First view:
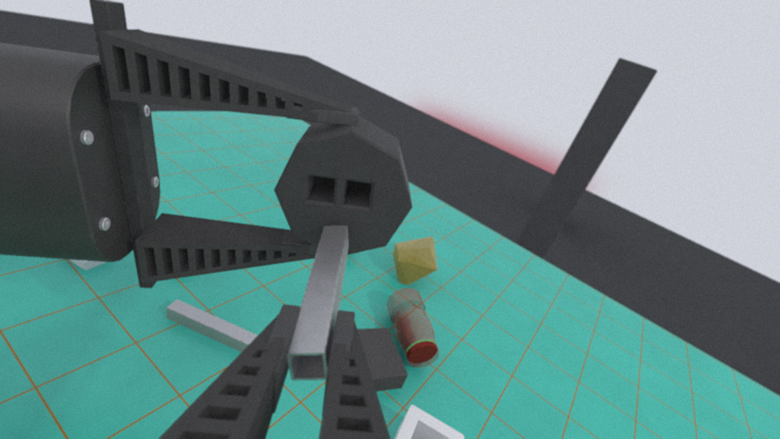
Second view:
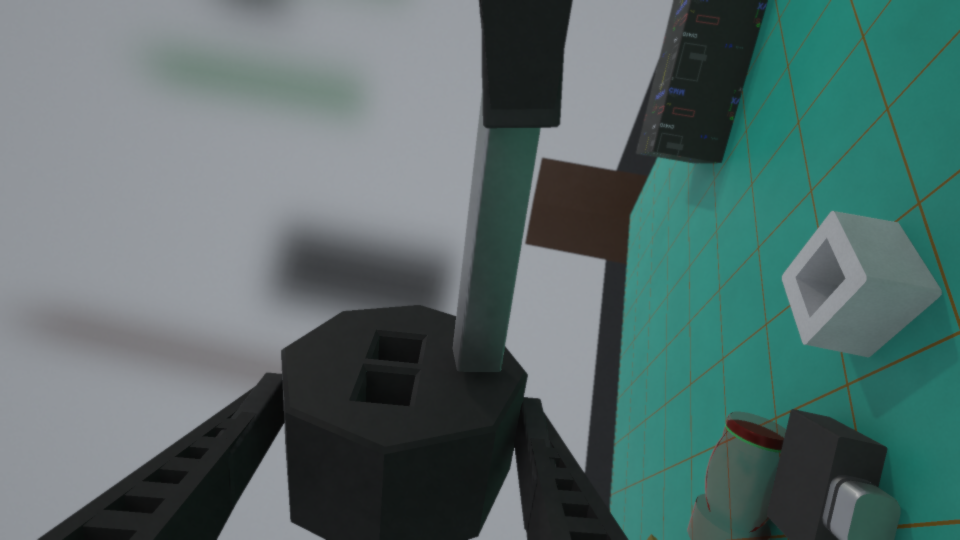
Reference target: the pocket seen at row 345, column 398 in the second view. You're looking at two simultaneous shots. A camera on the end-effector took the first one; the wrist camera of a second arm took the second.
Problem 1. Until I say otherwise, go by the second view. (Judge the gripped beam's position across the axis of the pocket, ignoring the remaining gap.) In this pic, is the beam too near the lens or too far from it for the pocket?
Too near

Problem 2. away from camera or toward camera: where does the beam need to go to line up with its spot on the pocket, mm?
away from camera, 7.2 mm

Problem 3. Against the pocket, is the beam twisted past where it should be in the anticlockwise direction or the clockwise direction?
anticlockwise

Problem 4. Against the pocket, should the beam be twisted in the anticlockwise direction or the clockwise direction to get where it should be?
clockwise

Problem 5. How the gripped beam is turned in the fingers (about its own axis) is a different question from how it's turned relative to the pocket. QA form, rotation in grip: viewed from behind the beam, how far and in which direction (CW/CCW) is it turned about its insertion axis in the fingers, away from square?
9° CCW

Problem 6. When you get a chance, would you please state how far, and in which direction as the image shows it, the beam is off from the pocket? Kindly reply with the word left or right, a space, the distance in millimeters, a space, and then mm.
right 18.6 mm

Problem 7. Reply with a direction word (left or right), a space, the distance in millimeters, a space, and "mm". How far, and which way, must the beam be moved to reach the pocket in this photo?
left 18.6 mm

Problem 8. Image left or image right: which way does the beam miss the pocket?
Image right
